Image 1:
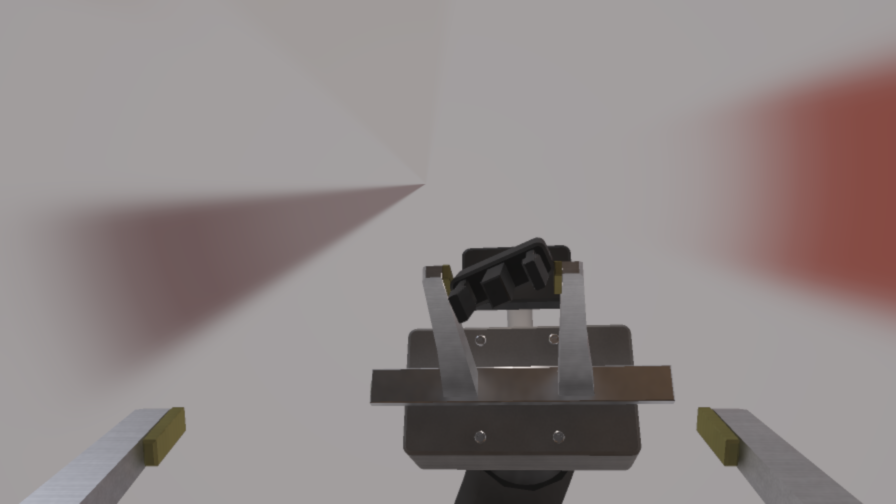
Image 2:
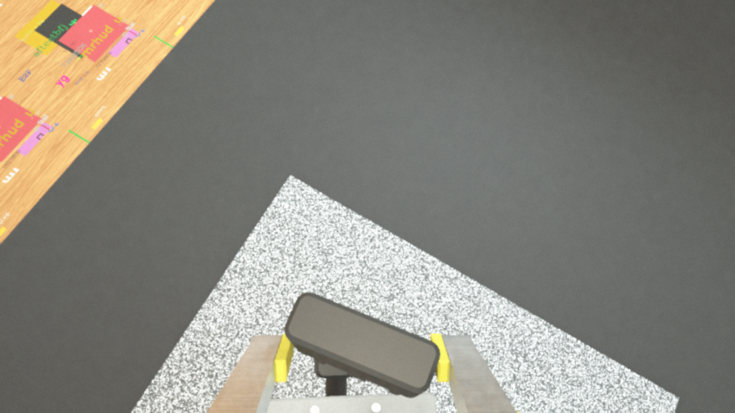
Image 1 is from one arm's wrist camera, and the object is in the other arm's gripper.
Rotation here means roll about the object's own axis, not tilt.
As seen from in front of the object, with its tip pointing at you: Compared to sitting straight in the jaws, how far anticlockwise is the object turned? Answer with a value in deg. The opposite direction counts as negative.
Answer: 22
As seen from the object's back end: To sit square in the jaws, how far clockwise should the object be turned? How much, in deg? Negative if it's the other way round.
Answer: -22
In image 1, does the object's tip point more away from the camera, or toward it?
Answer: Toward
